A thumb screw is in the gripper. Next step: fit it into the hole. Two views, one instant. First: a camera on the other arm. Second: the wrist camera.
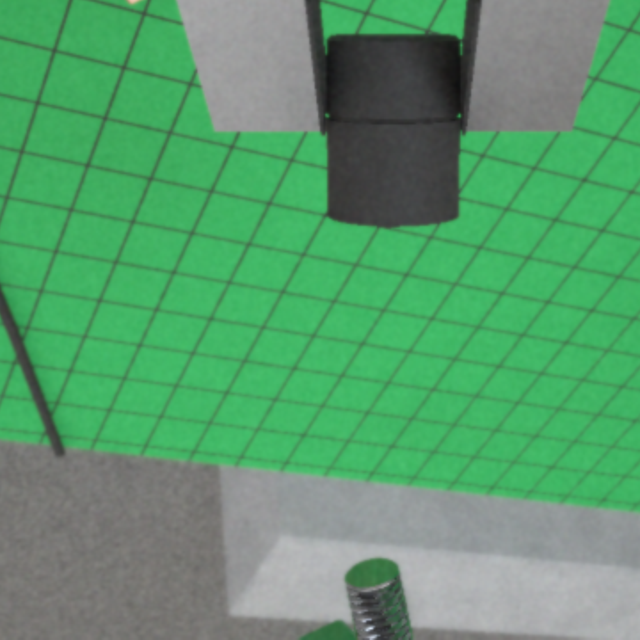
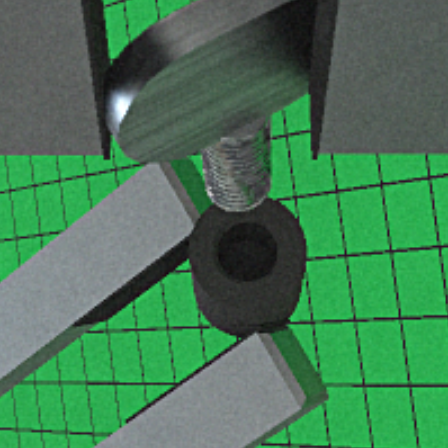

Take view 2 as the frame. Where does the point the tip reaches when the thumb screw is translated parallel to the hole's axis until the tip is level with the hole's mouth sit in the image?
(239, 277)
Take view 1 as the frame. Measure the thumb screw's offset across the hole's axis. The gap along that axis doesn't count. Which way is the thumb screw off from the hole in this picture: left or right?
left
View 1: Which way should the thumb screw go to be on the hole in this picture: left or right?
right
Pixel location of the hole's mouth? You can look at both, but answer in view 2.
(247, 250)
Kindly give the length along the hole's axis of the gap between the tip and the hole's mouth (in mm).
49.3 mm
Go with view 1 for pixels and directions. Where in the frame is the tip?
(371, 572)
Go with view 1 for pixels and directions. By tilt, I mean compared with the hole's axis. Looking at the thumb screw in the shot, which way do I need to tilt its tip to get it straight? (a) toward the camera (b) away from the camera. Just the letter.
b
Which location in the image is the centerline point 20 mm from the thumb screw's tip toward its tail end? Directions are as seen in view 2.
(233, 95)
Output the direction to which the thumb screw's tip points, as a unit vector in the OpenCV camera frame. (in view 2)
[0.04, 0.47, 0.88]
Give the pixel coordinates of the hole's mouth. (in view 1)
(393, 214)
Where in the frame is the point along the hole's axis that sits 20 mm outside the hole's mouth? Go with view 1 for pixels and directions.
(393, 359)
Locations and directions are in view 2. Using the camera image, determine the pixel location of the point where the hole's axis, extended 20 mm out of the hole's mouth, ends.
(247, 214)
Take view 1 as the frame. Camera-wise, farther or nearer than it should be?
Nearer
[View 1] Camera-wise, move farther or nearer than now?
Farther
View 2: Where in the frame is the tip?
(237, 183)
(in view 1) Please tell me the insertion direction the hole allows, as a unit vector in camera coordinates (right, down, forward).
[0.00, -0.99, -0.14]
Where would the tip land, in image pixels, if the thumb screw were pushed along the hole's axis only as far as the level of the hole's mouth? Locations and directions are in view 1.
(370, 219)
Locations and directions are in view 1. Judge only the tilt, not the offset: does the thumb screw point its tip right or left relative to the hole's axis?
Left
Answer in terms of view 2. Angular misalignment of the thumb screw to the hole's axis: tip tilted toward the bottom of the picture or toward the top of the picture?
Down
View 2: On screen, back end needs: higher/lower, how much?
Lower, 10.9°
